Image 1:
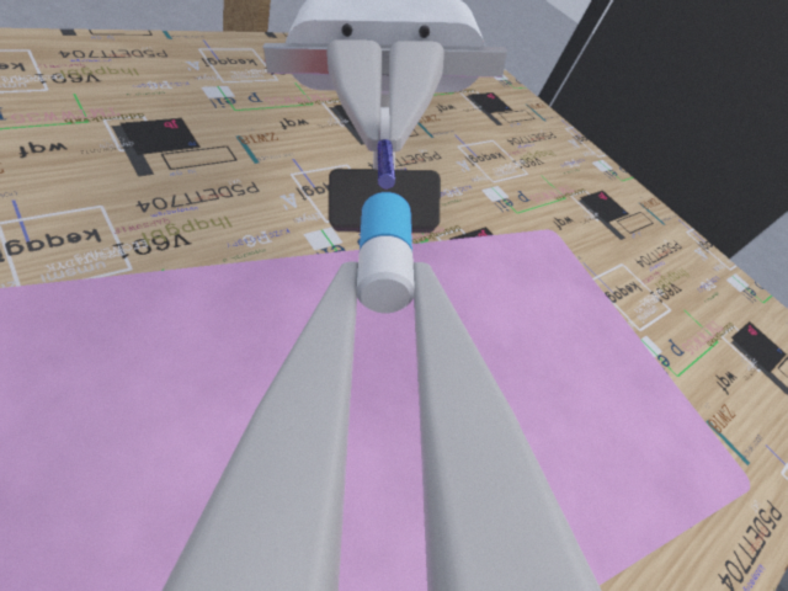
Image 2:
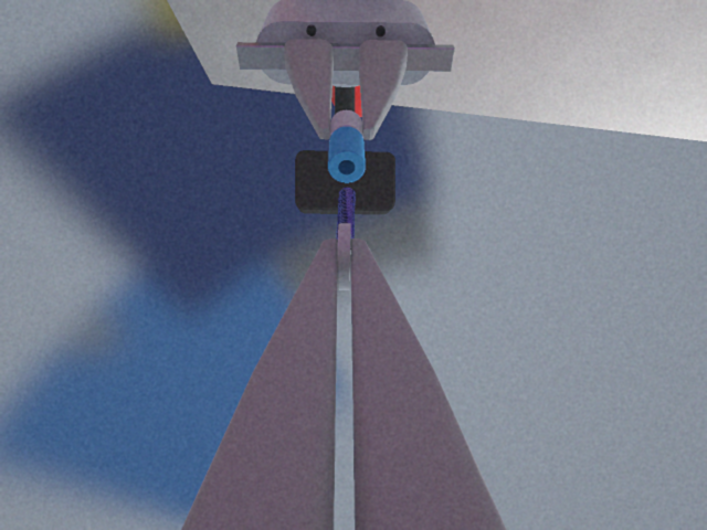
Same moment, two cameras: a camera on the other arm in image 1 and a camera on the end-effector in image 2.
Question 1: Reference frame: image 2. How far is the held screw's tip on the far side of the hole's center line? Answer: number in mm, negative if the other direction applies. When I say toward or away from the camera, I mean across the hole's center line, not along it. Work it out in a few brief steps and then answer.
Tip at (347, 193), hole at (346, 167)
Gap along the axis ≈ 17.6 mm
Pushed straight in, it lands at (346, 163)
Its miss has a component of 4.3 px towards the camera
Scale that way ≈ 2.58 px/mm
Offset = 4.3 / 2.58 = 1.7 mm
Final answer: -1.7
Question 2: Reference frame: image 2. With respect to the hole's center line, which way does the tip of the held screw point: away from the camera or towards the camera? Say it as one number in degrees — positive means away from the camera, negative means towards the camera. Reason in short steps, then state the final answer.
If it were straight, the held screw would be seen about 35° from end-on
It's seen about 34° from end-on
Its tail end leans 35 - 34 = 1° towards the camera, so its tip points away from the camera
Final answer: 1
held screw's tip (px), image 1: (386, 181)
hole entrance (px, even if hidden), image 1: (386, 212)
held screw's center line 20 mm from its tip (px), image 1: (384, 149)
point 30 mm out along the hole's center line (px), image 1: (386, 155)
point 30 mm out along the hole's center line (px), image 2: (347, 223)
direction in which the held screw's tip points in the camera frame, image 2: [0.01, -0.69, 0.73]
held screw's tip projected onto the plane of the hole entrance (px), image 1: (386, 217)
